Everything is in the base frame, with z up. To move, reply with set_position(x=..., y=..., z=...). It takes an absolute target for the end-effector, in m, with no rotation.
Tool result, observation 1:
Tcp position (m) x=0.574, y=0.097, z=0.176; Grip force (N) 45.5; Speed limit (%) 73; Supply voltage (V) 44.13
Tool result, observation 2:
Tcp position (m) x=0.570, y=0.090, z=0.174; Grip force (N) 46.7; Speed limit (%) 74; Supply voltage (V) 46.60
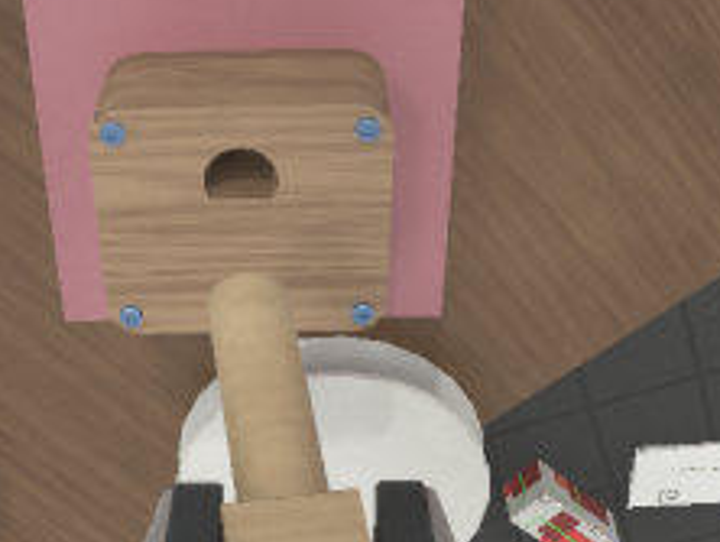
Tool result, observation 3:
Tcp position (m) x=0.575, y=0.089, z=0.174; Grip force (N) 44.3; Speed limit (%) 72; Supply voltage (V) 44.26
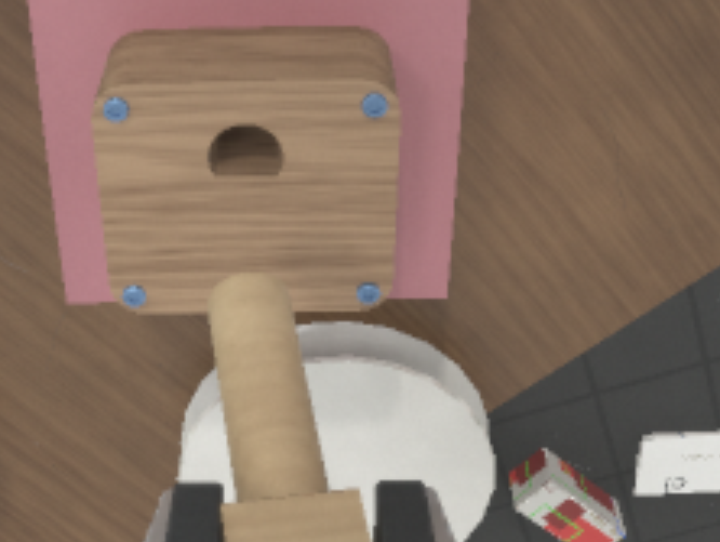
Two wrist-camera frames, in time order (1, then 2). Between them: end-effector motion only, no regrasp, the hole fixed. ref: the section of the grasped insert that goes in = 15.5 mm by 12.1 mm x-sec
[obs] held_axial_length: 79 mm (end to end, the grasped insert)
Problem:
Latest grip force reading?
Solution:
44.3 N
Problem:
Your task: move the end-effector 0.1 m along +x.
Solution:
set_position(x=0.675, y=0.089, z=0.174)
